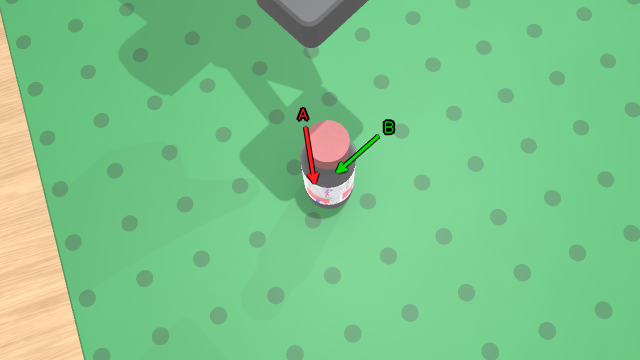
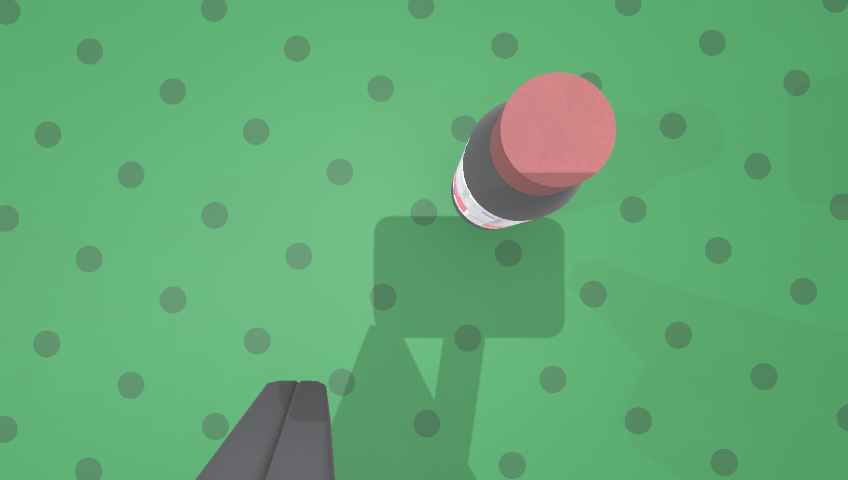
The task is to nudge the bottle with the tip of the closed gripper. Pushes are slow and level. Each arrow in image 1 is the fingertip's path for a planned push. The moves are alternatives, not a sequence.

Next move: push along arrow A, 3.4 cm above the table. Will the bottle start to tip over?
No

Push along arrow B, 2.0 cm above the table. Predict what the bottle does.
It slides along, and stays upright.
